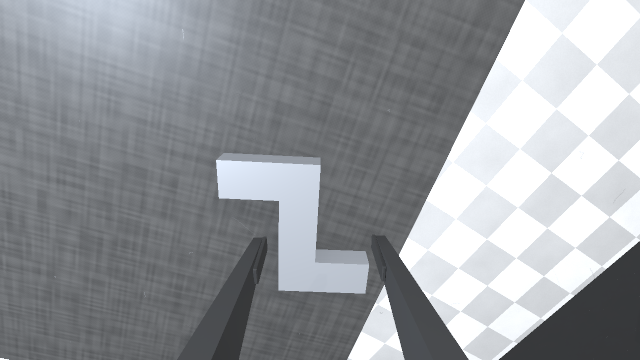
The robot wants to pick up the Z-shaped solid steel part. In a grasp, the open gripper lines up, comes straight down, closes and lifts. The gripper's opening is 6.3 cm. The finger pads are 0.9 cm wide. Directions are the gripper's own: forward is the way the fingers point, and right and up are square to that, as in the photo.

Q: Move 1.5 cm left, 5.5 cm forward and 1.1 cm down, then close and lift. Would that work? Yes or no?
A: Yes

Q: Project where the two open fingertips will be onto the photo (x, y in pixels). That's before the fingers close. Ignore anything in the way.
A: (260, 216) and (339, 215)

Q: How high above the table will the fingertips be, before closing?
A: 0.4 cm

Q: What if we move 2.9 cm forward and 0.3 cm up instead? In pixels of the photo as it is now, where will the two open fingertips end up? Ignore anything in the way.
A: (273, 215) and (364, 214)

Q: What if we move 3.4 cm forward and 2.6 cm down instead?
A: (277, 246) and (361, 245)

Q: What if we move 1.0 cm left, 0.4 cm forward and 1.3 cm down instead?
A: (254, 256) and (354, 254)

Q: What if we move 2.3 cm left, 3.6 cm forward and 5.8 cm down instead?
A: (251, 281) and (331, 280)

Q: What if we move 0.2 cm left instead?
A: (263, 242) and (367, 240)

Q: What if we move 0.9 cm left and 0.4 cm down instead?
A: (252, 249) and (355, 247)
